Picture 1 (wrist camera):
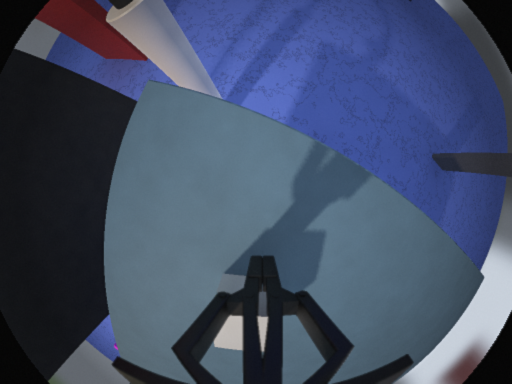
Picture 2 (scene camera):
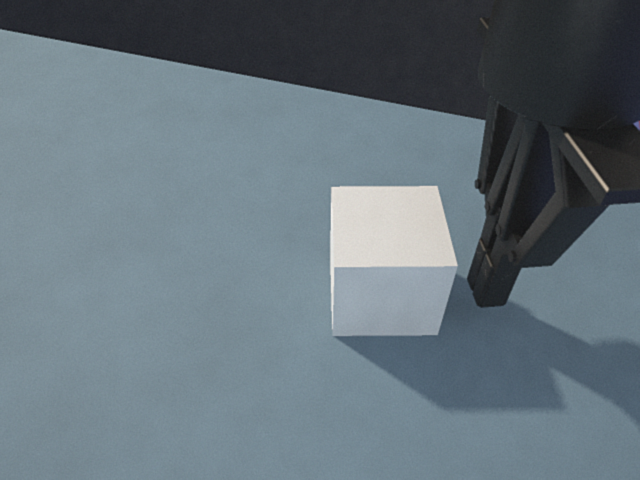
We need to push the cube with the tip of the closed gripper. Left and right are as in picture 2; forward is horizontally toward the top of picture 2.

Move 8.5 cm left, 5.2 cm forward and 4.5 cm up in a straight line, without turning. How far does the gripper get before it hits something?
About 2.2 cm
